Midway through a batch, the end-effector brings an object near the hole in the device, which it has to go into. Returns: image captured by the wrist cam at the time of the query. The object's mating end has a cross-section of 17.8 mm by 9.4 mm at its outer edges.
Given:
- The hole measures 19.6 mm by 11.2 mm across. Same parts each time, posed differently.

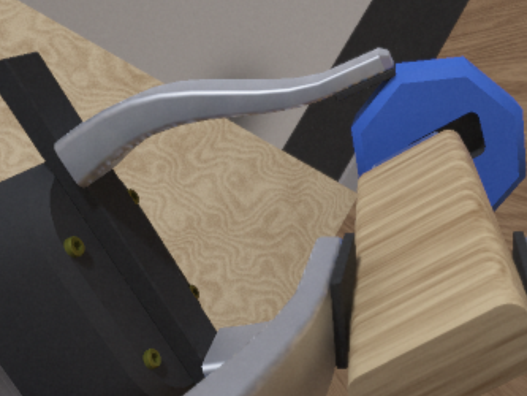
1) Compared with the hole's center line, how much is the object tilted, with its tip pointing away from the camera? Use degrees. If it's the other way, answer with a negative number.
-5.3
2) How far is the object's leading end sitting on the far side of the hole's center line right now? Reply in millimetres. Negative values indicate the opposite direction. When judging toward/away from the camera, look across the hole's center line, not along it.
0.4
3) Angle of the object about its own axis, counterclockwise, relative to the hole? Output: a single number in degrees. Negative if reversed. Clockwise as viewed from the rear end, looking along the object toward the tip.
0.4
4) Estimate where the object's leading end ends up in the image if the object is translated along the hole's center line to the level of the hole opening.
[413, 154]

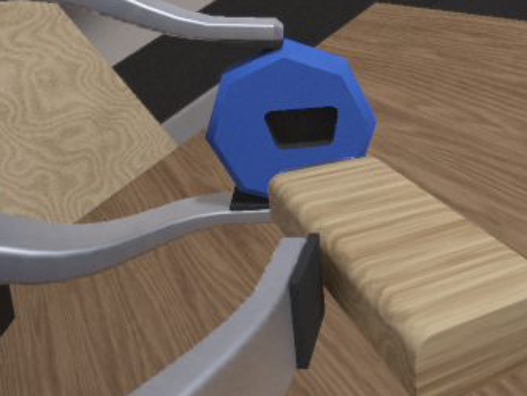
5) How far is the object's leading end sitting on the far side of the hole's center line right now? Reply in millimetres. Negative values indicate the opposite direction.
3.3
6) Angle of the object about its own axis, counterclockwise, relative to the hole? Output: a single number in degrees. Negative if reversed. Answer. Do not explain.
-1.9
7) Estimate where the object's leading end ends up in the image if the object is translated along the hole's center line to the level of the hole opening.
[317, 140]

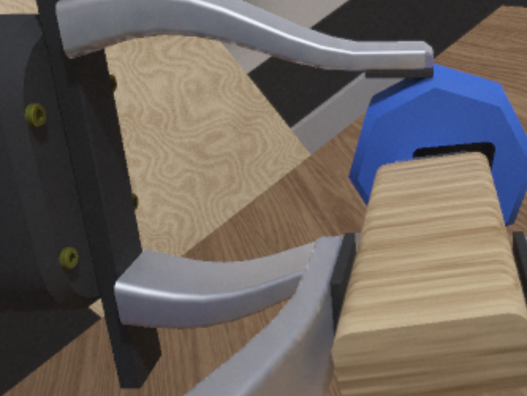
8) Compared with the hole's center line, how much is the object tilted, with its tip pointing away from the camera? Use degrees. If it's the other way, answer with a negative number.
0.0
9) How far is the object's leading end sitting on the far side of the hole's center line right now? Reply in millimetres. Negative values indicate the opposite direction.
1.2
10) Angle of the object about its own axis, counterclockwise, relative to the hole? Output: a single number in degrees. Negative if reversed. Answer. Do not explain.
2.5
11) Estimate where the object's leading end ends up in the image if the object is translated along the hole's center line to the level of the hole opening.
[433, 173]

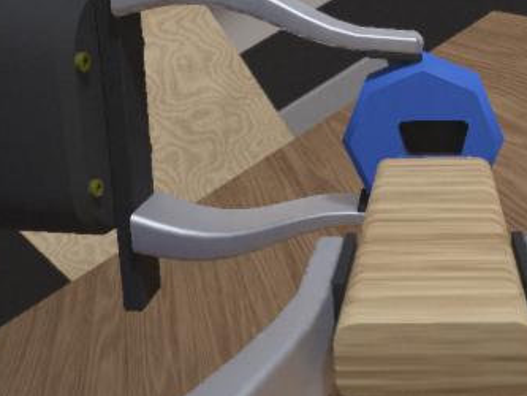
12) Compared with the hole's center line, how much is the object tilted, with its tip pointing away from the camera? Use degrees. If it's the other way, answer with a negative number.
0.0
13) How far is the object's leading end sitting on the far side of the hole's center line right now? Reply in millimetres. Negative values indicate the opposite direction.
0.0
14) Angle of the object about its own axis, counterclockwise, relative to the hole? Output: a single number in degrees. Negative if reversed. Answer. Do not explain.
0.0
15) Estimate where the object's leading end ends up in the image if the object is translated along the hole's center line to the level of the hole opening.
[433, 139]
